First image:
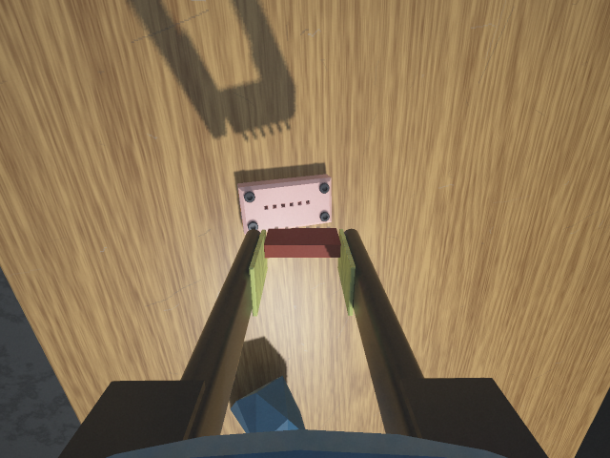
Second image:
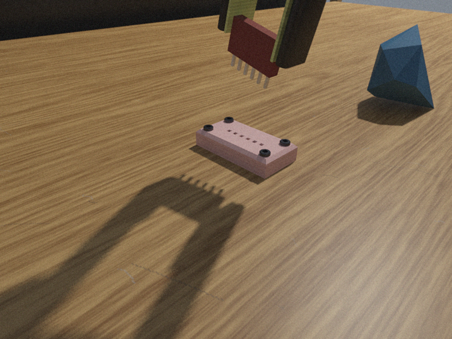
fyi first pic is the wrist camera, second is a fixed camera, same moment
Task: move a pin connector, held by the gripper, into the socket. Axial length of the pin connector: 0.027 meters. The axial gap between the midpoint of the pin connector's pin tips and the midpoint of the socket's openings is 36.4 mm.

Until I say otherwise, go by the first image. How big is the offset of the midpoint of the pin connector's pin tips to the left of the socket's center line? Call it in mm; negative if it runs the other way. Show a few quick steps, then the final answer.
Leading end at [302, 228], socket at [287, 204]
Gap along the axis ≈ 36.4 mm
Pushed straight in, it lands at [287, 204]
Its miss has a component of 0.4 px to the left
Scale that way ≈ 1.65 px/mm
Offset = 0.4 / 1.65 = 0.2 mm
So: 0.2
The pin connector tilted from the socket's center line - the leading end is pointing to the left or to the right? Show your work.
Leading end at [302, 228]
20 mm back along its center line: [302, 244]
If it were straight, that would be at [314, 245]
The difference has a component of 11.3 px to the left
At about 2.25 px/mm, that's 11.3 / 2.25 = 5.0 mm
Its back end leans asin(5.0 / 20) = 14° that way, so its leading end points to the right
So: right
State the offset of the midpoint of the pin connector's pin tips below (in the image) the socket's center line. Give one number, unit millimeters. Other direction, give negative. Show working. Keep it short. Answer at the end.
Leading end at [302, 228], socket at [287, 204]
Gap along the axis ≈ 36.4 mm
Pushed straight in, it lands at [287, 204]
Its miss has a component of 0.2 px toward the top of the picture
Scale that way ≈ 1.6 px/mm
Offset = 0.2 / 1.6 = 0.1 mm
So: -0.1
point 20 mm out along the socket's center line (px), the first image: [295, 216]
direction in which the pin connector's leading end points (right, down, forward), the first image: [-0.01, -0.36, 0.93]
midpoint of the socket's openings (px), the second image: [244, 137]
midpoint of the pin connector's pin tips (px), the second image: [248, 76]
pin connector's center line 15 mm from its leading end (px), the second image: [254, 50]
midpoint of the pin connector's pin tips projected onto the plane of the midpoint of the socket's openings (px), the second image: [244, 137]
